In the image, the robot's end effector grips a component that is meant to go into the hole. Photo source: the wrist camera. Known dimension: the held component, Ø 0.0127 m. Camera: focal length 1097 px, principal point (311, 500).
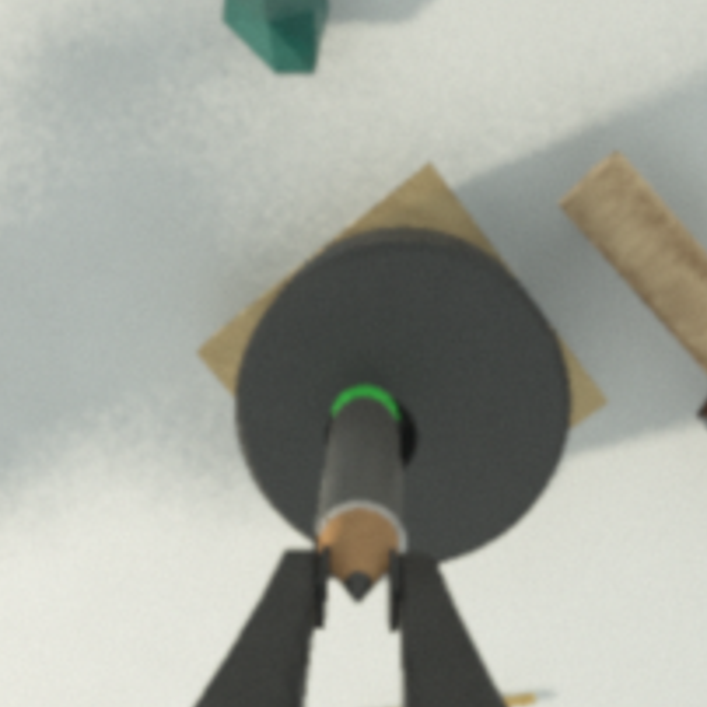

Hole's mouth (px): (371, 438)
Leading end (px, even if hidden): (364, 416)
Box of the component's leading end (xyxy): [337, 390, 391, 442]
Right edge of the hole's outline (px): (418, 439)
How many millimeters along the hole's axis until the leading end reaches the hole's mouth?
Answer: Hard to tell at this size: probably 0 to 19 mm. A closer look would settle it.
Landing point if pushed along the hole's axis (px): (366, 406)
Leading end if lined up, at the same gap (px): (370, 450)
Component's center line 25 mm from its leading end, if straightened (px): (360, 451)
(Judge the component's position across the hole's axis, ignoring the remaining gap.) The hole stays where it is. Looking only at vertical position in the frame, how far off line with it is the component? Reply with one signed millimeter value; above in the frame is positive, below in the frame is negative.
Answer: +7.0 mm
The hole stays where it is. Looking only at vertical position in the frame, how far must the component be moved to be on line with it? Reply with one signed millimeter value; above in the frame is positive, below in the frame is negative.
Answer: -7.0 mm
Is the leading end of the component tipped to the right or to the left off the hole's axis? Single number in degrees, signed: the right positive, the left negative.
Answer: -1
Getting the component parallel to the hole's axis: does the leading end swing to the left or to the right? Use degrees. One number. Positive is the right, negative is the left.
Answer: +1
